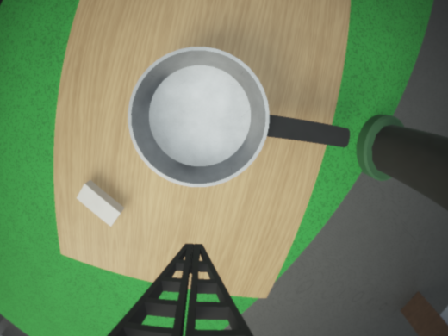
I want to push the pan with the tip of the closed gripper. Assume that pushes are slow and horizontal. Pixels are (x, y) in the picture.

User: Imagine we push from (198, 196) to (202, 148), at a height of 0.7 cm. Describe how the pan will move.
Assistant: It slides along with almost no turn.
